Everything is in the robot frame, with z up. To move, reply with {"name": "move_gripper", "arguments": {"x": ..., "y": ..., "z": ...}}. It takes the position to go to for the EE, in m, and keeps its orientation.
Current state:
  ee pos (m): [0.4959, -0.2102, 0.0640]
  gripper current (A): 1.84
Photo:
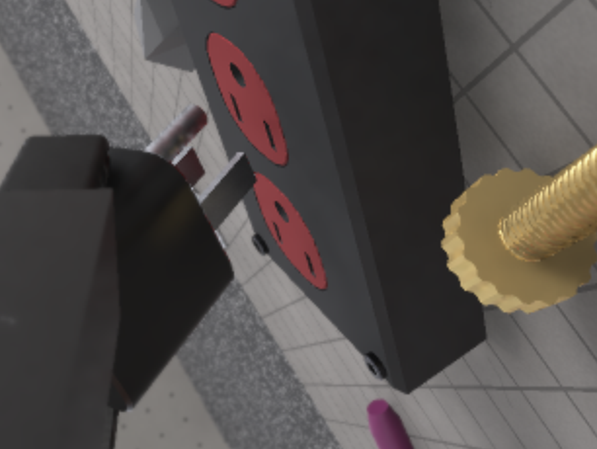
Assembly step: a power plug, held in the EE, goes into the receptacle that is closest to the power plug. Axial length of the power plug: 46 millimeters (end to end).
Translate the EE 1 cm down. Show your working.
Now at [0.4959, -0.2102, 0.0640]
Move by [0.0000, 0.0000, -0.0100]
x: 0.4959 + 0.0000 = 0.4959
y: -0.2102 + 0.0000 = -0.2102
z: 0.0640 - 0.0100 = 0.0540
So: {"name": "move_gripper", "arguments": {"x": 0.4959, "y": -0.2102, "z": 0.0540}}
